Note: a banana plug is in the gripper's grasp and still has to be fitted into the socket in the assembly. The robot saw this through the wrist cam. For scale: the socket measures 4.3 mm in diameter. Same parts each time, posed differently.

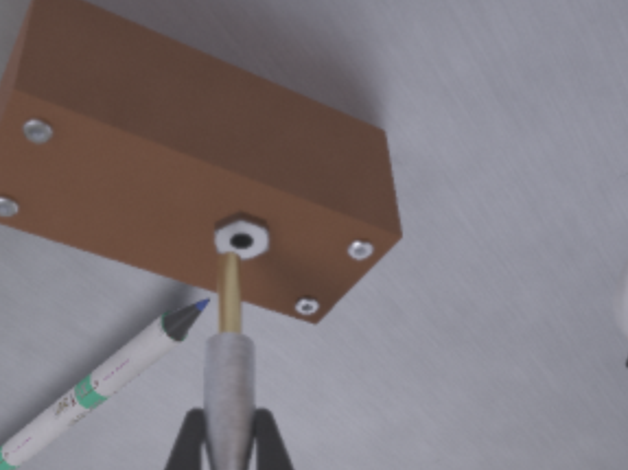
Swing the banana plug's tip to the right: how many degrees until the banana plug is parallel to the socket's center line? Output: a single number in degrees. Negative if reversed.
-0.2
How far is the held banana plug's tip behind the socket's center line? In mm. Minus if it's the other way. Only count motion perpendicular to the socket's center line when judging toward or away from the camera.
-0.3
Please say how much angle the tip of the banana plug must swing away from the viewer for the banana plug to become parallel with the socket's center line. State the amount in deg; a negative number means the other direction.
4.5
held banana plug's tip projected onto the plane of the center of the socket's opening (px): [229, 239]

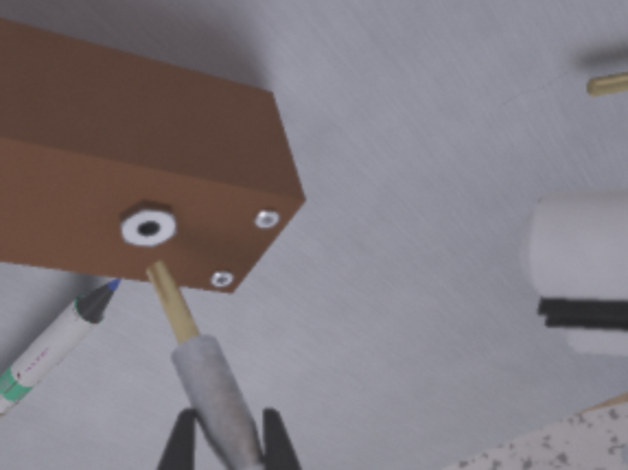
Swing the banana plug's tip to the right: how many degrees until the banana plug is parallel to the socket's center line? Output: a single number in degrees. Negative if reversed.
11.3
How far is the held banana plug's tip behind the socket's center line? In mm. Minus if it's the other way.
1.4
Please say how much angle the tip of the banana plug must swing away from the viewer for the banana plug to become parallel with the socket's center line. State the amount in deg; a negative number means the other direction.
0.4
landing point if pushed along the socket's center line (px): [150, 233]
